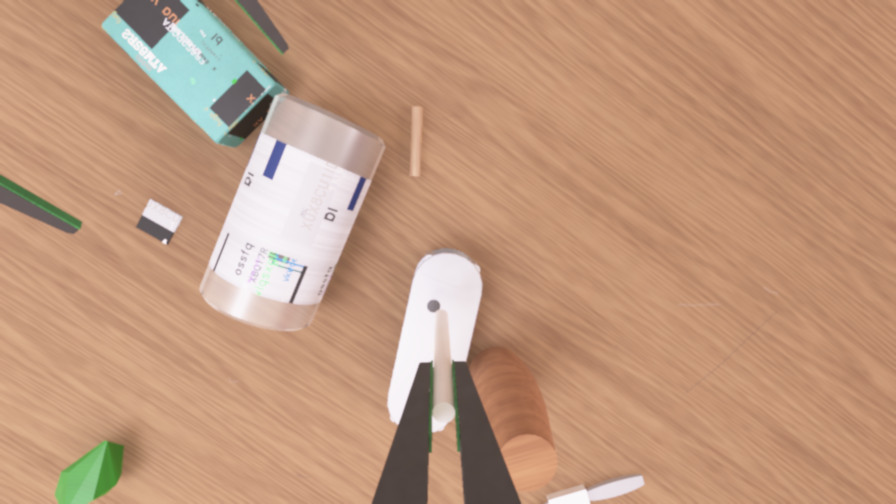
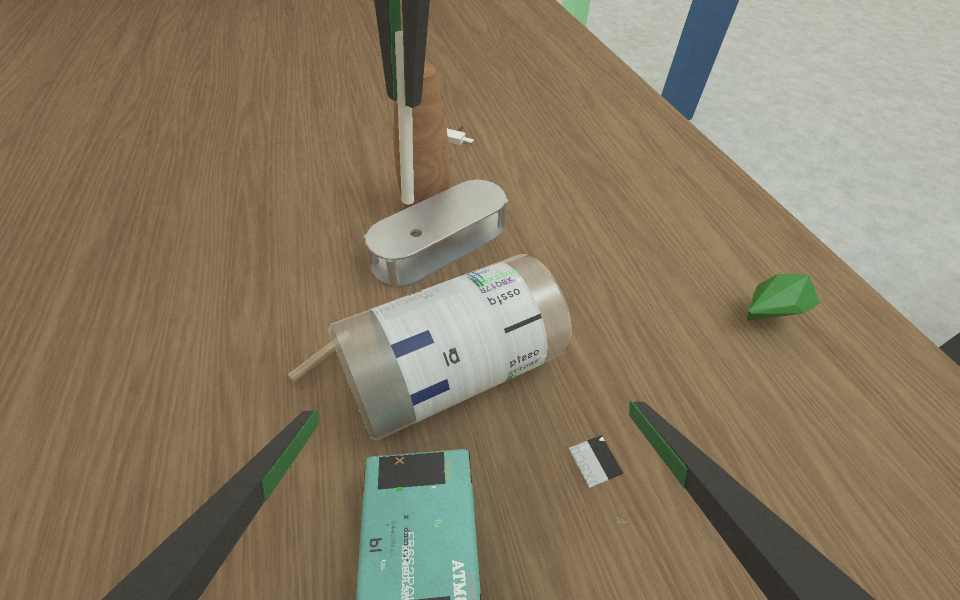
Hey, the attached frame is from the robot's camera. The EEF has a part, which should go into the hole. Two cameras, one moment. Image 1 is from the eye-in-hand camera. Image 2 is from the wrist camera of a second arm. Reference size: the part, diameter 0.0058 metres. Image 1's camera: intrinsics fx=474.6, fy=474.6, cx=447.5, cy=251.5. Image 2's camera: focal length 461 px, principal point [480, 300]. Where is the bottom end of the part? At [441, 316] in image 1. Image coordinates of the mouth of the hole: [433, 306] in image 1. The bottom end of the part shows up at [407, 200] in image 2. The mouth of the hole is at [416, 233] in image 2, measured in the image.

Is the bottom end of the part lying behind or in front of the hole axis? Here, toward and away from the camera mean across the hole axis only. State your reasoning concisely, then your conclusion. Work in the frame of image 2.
Image 2: tip at [407, 200], hole at [416, 233]
Image 1: tip at [441, 316], hole at [433, 306]
Let g be the gap along the axis, d the offset away from image 2's camera, and s the offset to the right in image 2
s ≈ -2.3 mm
In image 2 it looks 15.7 mm out along the axis: 0.75 g + 0.66 d = 15.7
In image 1 it looks 3.3 mm across the axis (right is positive): 0.76 d - 0.65 s = 3.3
Solving: g = 18.8 mm, d = 2.4 mm
Answer: Behind

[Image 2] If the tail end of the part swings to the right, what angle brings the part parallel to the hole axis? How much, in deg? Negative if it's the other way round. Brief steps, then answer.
Tip at [407, 200]
50 mm back along its center line: [404, 96]
If it were straight, that would be at [395, 100]
The difference has a component of 9.3 px to the right
At about 2.5 px/mm, that's 9.3 / 2.5 = 3.7 mm
Its tail end leans asin(3.7 / 50) = 4° that way, so its tip points to the left
Answer: -4

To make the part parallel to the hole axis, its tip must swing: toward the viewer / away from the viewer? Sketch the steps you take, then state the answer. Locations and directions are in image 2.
Tip at [407, 200]
50 mm back along its center line: [404, 96]
If it were straight, that would be at [395, 100]
The difference has a component of 3.8 px away from the viewer
At about 1.2 px/mm, that's 3.8 / 1.2 = 3.2 mm
Its tail end leans asin(3.2 / 50) = 4° that way, so its tip points toward the viewer
Answer: Away
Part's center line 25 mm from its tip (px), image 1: [441, 339]
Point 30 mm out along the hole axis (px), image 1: [433, 323]
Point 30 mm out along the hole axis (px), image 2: [410, 184]
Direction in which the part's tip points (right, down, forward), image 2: [-0.09, 0.70, 0.71]
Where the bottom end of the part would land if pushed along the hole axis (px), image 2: [411, 230]
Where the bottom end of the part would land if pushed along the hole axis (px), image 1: [440, 305]

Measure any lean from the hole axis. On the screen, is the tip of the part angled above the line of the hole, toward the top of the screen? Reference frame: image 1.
Yes

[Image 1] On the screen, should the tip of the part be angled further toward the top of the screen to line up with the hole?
No
